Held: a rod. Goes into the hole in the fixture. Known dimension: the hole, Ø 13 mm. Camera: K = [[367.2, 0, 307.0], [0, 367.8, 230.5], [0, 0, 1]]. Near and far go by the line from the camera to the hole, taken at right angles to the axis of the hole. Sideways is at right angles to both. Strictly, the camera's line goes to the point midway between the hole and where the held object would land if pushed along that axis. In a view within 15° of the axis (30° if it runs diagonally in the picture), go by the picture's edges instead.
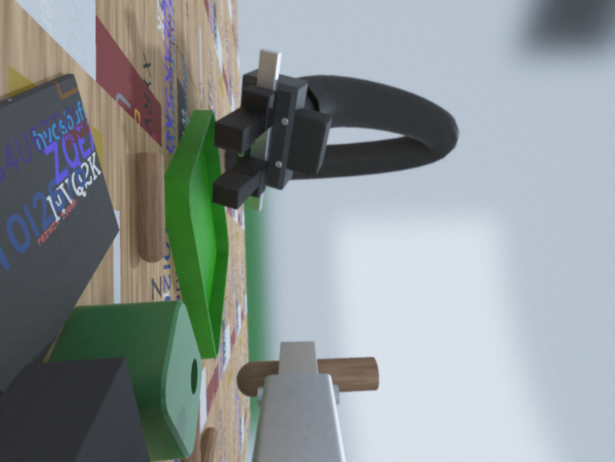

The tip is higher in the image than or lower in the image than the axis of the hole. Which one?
Lower
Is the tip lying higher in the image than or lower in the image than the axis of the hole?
Lower
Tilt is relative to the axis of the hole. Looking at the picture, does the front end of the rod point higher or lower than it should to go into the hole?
higher
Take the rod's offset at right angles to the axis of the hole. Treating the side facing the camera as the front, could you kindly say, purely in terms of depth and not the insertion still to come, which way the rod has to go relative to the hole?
Toward the back
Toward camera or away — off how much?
3.3 mm toward the camera.
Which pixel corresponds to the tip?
(236, 379)
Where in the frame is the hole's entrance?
(194, 376)
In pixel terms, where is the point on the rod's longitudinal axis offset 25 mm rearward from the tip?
(302, 376)
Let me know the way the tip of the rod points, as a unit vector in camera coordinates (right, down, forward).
[-0.99, 0.00, -0.13]
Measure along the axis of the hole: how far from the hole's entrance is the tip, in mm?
16.3 mm
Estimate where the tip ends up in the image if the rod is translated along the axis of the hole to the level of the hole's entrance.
(192, 383)
